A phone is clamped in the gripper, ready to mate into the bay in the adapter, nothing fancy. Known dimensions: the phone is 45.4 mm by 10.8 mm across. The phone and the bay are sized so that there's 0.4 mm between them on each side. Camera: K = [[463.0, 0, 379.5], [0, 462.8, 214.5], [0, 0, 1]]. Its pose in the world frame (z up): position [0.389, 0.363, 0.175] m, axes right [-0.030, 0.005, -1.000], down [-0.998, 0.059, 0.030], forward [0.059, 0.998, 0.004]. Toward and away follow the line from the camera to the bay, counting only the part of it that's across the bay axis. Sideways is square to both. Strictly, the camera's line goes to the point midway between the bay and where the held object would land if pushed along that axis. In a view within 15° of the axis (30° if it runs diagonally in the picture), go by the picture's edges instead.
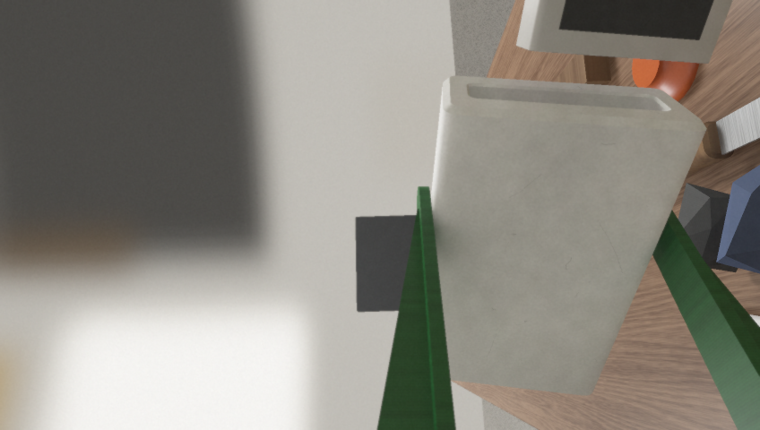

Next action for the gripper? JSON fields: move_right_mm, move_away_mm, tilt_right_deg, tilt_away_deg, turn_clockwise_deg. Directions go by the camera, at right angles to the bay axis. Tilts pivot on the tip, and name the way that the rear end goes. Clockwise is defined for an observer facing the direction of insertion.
{"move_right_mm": -8.1, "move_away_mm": -8.1, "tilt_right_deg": 0, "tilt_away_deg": -6, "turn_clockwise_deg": 12}

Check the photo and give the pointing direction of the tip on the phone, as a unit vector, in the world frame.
[-0.86, 0.50, 0.11]

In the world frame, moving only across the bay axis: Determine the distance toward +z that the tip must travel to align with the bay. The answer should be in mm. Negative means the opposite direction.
11

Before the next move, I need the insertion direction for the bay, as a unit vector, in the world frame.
[-0.81, 0.58, 0.06]

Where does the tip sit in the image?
(611, 54)

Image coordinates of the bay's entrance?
(563, 96)

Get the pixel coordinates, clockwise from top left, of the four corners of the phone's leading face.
(514, 45), (681, 57), (712, 64), (530, 51)

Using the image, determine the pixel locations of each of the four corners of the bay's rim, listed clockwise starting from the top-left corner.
(468, 83), (652, 95), (670, 110), (470, 97)

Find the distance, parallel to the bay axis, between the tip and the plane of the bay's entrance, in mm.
9 mm

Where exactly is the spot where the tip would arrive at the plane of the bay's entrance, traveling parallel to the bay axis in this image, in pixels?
(600, 92)

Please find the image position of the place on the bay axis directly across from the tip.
(573, 57)

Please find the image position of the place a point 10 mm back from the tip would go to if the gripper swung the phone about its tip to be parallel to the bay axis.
(624, 10)

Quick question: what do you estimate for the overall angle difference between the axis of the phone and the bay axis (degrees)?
6°
